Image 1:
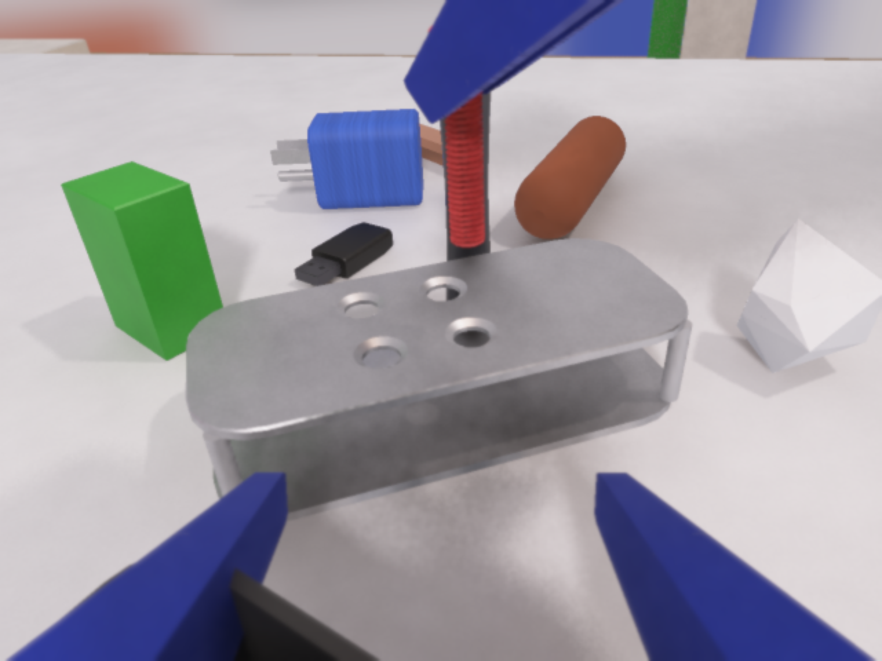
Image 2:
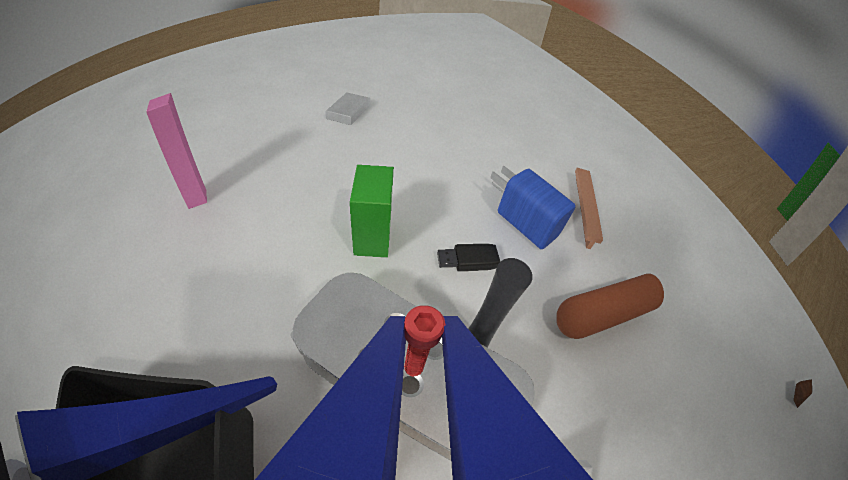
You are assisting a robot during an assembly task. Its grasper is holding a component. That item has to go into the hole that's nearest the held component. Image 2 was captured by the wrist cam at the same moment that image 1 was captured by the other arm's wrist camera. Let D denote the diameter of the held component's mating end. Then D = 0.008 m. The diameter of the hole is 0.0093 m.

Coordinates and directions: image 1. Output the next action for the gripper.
It's lined up and straight, so guide it straight in.
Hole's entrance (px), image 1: (471, 332)
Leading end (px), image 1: (467, 239)
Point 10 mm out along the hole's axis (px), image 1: (470, 297)
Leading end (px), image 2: (413, 367)
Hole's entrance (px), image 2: (410, 384)
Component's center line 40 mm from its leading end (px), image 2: (423, 328)
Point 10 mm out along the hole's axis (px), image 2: (411, 378)
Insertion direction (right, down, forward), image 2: [-0.11, 0.62, 0.78]
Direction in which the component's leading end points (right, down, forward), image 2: [-0.10, 0.62, 0.78]
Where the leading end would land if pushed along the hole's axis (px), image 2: (409, 384)
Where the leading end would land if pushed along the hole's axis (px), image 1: (470, 332)
